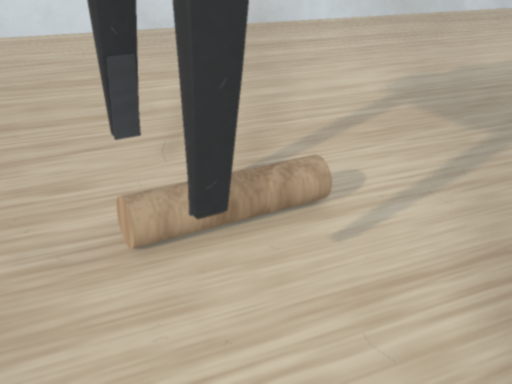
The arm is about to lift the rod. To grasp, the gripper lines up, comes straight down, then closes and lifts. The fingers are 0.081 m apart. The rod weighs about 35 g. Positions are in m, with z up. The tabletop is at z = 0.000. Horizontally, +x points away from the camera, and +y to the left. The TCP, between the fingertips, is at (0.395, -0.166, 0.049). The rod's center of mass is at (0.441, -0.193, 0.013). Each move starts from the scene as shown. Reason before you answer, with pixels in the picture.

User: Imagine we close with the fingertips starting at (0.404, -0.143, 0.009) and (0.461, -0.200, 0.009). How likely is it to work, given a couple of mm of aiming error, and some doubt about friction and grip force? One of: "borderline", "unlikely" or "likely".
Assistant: Open fingertips: (118, 238) and (245, 187)
Their height above the table: 0.009 m
Way in: a finger hits the rod at (253, 168).
Answer: unlikely

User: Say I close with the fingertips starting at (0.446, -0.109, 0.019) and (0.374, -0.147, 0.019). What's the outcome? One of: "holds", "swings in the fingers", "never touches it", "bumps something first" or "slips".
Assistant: Open fingertips: (70, 178) and (110, 256)
Their height above the table: 0.019 m
Way in: clear.
Between the pads: nothing. They close 0.009 m to the side of it.
Answer: never touches it

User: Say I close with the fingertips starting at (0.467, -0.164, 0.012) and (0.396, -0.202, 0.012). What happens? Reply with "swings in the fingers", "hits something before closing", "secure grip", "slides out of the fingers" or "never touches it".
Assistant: Open fingertips: (181, 176) and (245, 246)
Their height above the table: 0.012 m
Way in: clear.
The fingers overlap it by 0.014 m from their tips.
Width at the pads: 0.025 m
Once gripped, the pads press on it head-on.
Weight: about 35 g
Center of mass: (230, 197), 0.013 m horizontally from the middle of where it's gripped
The pads can hold that.
Answer: secure grip
